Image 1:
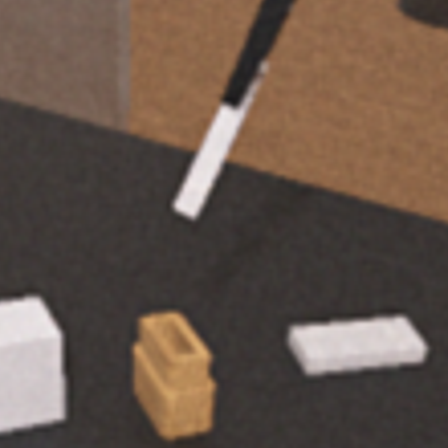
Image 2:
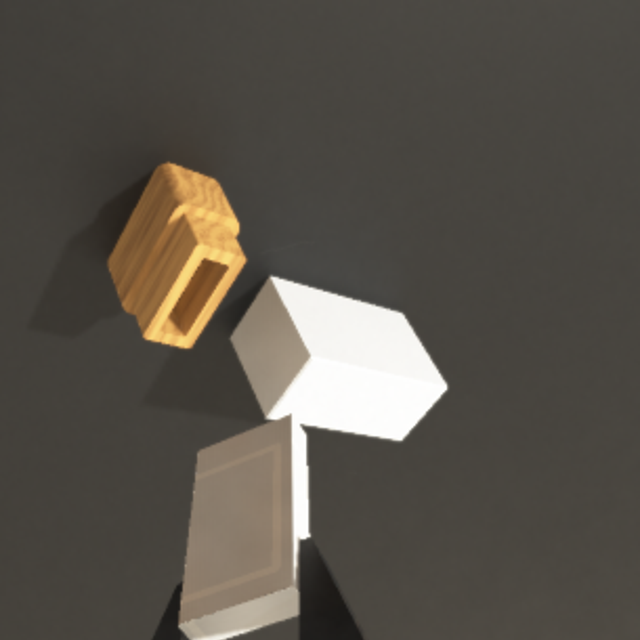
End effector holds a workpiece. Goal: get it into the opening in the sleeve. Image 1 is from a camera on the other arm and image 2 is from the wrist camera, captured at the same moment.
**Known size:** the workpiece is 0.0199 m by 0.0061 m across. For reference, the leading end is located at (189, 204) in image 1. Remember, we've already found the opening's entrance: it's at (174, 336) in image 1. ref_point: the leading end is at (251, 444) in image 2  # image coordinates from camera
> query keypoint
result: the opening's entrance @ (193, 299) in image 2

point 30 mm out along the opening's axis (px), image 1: (177, 248)
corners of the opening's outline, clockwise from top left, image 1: (151, 321), (172, 318), (197, 352), (176, 356)
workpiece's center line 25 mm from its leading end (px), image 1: (227, 123)
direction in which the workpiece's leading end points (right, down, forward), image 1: [-0.46, 0.81, 0.37]
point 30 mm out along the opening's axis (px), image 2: (236, 397)
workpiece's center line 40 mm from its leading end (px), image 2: (244, 604)
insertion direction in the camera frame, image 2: [-0.32, -0.78, 0.54]
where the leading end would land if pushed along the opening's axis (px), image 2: (186, 291)
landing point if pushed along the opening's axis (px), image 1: (184, 337)

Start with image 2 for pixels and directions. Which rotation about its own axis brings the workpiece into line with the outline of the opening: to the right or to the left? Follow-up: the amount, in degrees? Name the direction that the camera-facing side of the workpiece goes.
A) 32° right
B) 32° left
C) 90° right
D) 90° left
B

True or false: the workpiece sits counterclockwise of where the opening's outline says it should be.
False.

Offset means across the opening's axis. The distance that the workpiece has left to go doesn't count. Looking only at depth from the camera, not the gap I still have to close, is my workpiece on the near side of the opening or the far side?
It's on the near side.

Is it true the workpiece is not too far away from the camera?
Yes

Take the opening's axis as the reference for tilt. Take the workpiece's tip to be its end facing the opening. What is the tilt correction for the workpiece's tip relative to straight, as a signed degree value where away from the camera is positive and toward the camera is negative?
-18°

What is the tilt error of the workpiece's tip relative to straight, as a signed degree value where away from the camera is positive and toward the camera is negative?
+18°

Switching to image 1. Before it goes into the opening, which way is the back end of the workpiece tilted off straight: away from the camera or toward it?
The back end is tilted 9° away from the camera.

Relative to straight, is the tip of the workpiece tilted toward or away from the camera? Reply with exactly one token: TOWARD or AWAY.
TOWARD
